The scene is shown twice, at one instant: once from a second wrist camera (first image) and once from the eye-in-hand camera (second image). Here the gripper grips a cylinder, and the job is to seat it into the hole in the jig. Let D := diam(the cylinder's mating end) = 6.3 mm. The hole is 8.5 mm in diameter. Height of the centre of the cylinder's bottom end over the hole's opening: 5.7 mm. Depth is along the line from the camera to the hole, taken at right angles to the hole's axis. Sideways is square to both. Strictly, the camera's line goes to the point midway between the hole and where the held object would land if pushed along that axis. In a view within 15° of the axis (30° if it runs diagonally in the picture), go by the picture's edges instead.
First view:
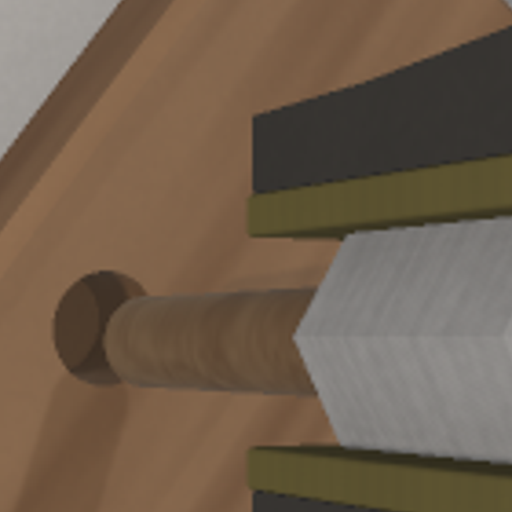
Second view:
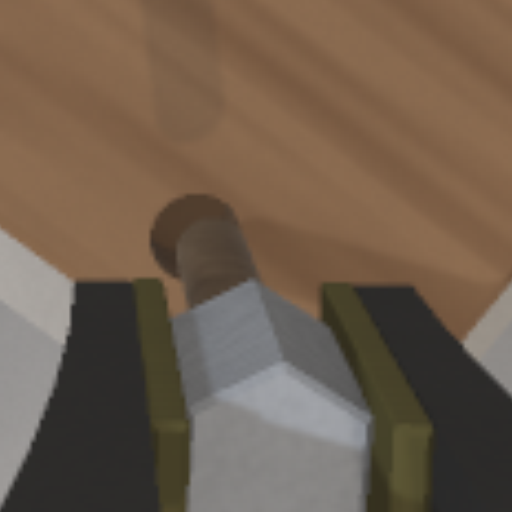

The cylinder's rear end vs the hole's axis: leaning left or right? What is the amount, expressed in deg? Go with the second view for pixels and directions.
3° left
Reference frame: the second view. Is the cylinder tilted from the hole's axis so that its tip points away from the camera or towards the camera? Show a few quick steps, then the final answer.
If it were straight, the cylinder would be seen about 19° from end-on
It's seen about 17° from end-on
Its rear end leans 19 - 17 = 2° towards the camera, so its tip points away from the camera
Final answer: away
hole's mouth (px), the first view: (106, 328)
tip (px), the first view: (145, 342)
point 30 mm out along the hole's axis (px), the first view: (332, 357)
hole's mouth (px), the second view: (196, 238)
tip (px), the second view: (212, 252)
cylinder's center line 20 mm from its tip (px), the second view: (234, 326)
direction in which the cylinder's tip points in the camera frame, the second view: [0.01, -0.15, 0.99]
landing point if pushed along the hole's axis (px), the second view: (203, 234)
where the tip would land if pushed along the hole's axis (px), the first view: (110, 337)
